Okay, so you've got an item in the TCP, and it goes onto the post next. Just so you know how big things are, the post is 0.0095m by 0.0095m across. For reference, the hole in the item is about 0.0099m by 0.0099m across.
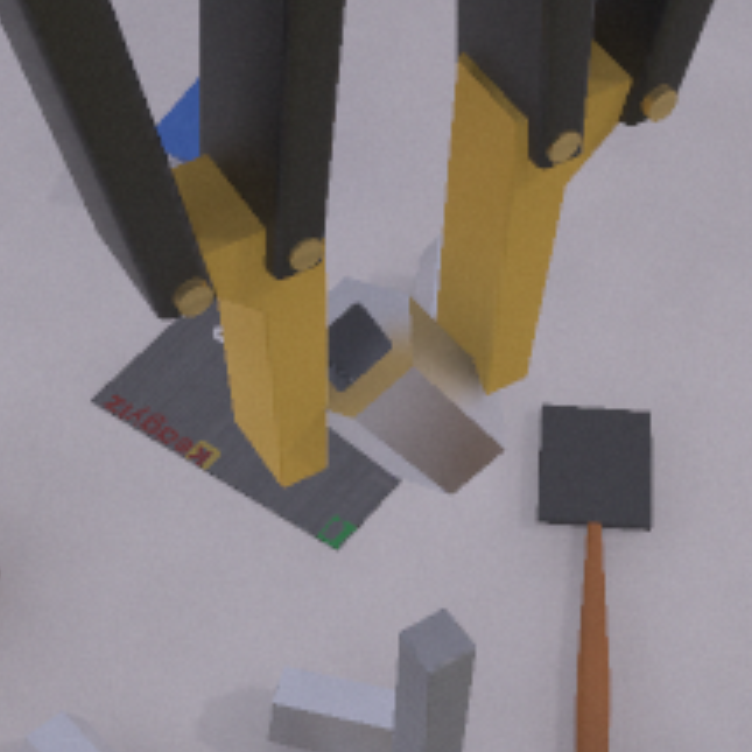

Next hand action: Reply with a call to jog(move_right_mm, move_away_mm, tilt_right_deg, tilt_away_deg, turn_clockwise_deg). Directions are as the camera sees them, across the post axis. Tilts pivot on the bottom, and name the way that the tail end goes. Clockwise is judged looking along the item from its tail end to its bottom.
jog(1.7, -17.5, 25, 20, -4)
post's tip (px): x=438, y=638
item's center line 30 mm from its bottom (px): x=362, y=357
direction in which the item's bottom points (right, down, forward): [0.46, 0.23, 0.86]
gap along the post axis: 31 mm
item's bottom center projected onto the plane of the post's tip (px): x=436, y=551
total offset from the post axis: 18 mm
